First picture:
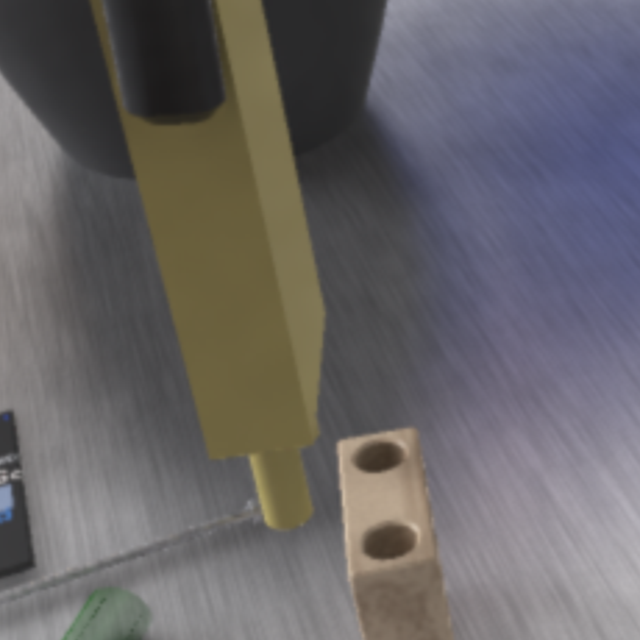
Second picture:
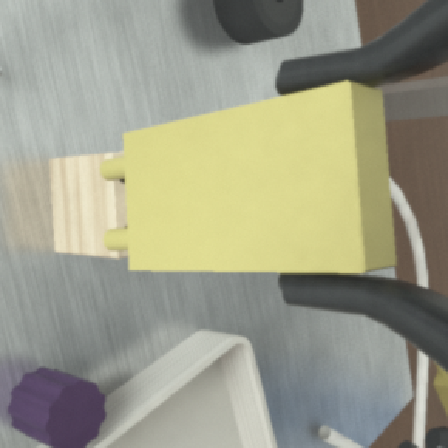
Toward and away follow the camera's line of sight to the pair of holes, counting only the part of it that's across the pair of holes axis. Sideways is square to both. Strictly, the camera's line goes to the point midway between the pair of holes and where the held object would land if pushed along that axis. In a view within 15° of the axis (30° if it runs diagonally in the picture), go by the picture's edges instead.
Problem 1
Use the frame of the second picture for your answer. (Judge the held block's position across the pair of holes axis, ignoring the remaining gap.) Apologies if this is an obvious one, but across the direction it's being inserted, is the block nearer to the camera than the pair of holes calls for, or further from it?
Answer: nearer
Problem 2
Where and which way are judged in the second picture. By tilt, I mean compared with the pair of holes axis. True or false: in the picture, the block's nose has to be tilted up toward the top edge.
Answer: True
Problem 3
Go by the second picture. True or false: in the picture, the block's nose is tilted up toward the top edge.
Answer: False
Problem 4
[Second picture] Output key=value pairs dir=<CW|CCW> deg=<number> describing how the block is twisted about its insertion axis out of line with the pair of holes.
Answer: dir=CW deg=4
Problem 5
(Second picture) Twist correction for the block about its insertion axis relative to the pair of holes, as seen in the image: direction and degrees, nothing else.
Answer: counterclockwise 4°
